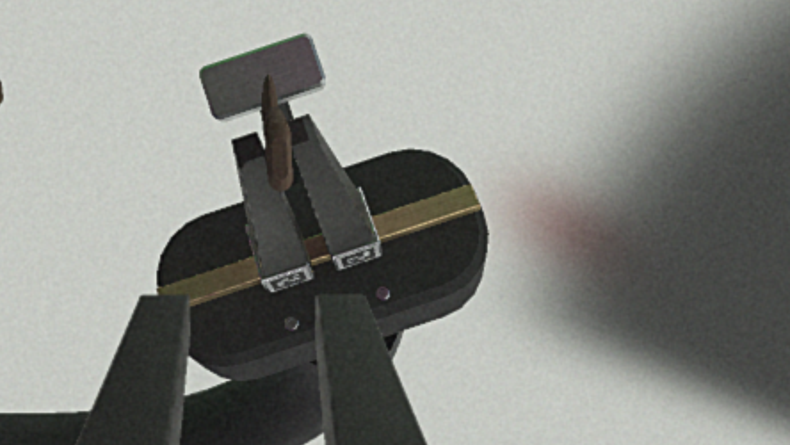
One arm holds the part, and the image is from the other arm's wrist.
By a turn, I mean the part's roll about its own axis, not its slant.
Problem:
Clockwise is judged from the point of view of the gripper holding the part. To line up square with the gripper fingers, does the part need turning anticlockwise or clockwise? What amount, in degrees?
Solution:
clockwise, 16.2°
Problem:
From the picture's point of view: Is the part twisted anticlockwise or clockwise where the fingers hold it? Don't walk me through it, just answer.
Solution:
clockwise
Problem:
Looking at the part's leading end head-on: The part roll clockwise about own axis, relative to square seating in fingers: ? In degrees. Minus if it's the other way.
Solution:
+16.2
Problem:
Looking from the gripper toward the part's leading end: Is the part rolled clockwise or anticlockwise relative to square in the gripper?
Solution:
anticlockwise
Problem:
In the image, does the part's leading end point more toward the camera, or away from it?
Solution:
toward
